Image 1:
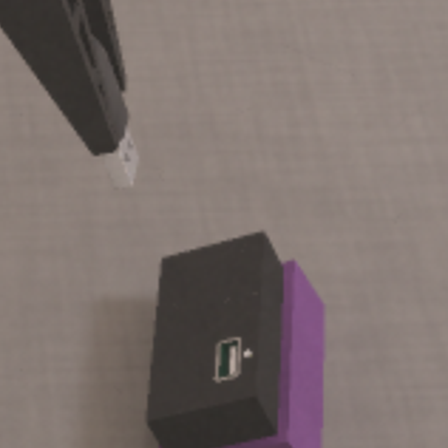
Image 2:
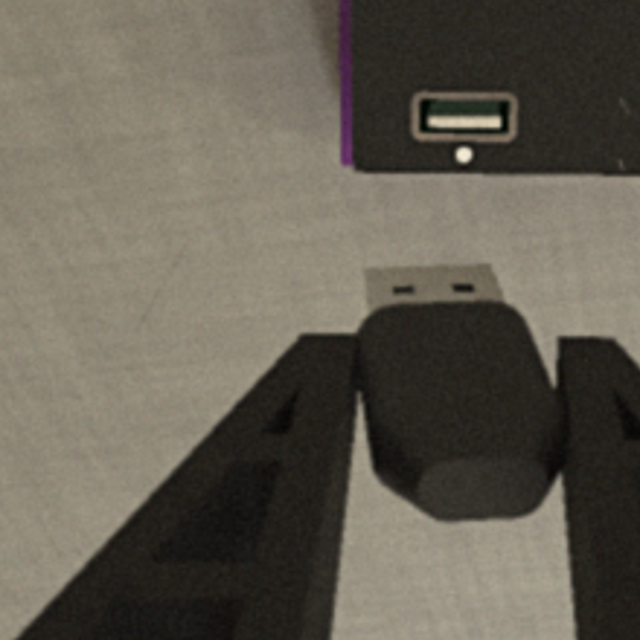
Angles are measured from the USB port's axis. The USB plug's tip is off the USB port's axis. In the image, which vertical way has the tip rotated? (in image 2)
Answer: Up
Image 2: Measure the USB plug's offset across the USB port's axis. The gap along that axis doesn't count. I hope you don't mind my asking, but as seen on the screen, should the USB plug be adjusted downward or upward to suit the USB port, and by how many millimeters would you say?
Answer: Upward, 2 mm
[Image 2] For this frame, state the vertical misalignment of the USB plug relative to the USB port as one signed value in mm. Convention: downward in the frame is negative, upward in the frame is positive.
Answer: -2 mm
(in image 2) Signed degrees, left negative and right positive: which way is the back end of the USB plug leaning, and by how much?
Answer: +8°
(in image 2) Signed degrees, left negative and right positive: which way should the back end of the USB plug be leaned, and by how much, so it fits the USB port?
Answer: -8°
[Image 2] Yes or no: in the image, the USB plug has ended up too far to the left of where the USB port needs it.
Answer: Yes
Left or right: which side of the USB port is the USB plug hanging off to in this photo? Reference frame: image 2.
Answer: left
